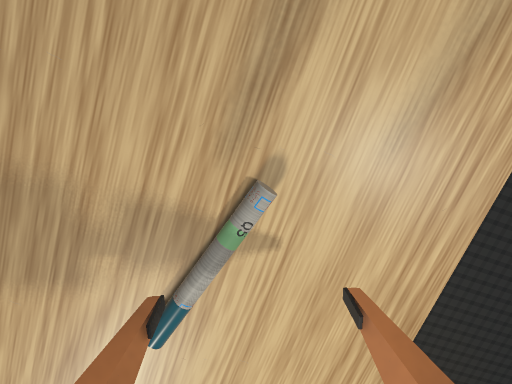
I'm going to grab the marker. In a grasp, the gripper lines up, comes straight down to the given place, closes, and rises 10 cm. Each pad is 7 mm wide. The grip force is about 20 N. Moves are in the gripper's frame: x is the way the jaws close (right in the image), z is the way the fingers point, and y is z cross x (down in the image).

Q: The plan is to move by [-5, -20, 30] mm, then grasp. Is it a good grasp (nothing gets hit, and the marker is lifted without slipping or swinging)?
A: No

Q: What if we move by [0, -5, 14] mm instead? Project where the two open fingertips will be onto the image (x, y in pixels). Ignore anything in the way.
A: [171, 276] and [335, 270]

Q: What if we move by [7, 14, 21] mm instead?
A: [189, 297] and [341, 291]

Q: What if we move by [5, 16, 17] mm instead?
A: [184, 304] and [340, 298]

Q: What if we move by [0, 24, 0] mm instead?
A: [170, 339] and [340, 332]

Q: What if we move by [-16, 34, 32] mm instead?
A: [159, 316] and [299, 310]
